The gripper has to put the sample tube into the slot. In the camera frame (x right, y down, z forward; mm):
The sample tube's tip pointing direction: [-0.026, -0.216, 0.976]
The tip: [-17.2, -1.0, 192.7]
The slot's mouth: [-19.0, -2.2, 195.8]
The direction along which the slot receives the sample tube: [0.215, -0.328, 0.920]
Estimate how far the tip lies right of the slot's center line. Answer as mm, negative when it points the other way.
+2.5
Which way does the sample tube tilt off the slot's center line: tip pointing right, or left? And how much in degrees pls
Left, 14°
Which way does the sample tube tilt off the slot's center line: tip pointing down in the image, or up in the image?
Down
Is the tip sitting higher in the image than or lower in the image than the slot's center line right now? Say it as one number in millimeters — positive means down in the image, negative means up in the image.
+0.1
